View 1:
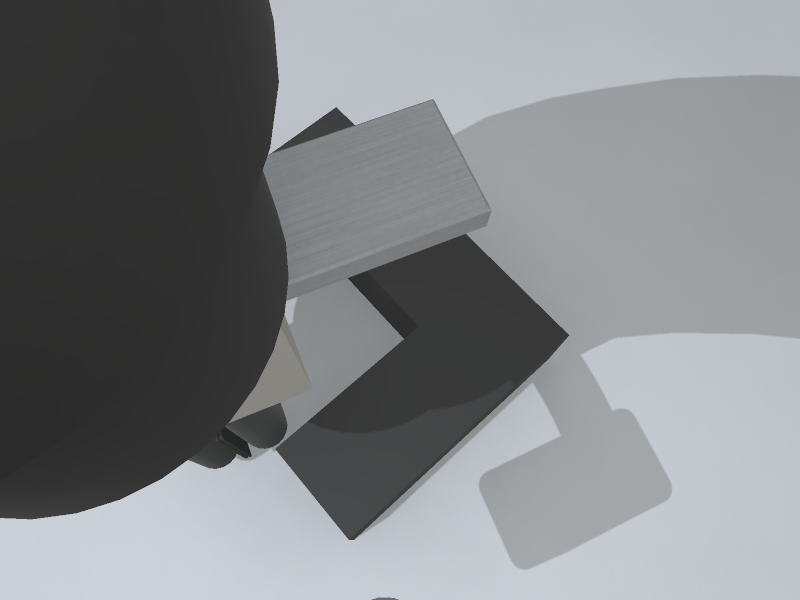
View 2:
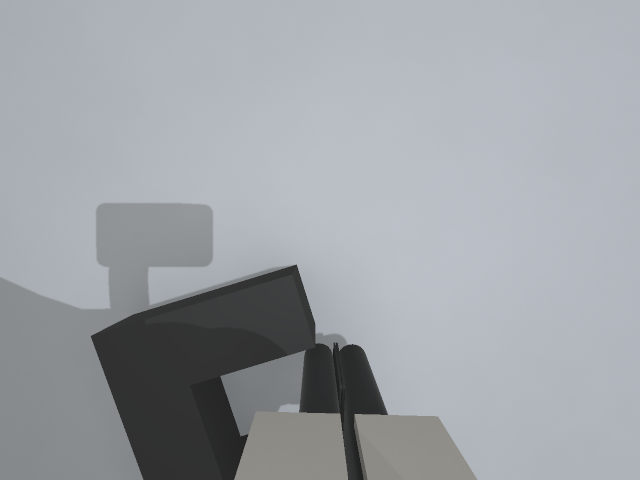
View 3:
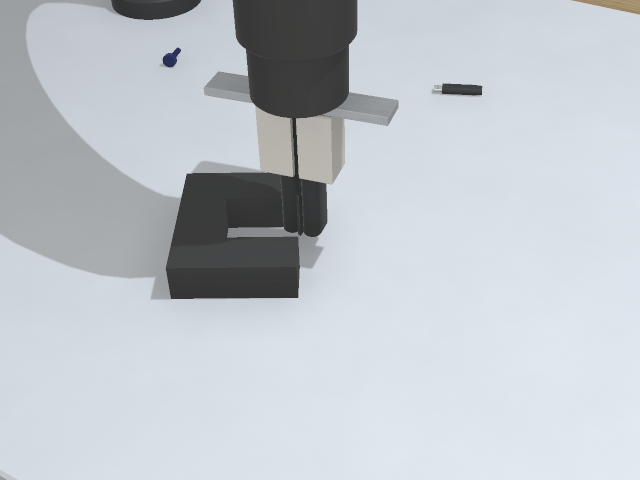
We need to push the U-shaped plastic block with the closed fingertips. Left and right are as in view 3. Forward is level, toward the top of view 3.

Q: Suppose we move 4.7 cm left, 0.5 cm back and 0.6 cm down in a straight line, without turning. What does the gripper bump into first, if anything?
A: The U-shaped plastic block
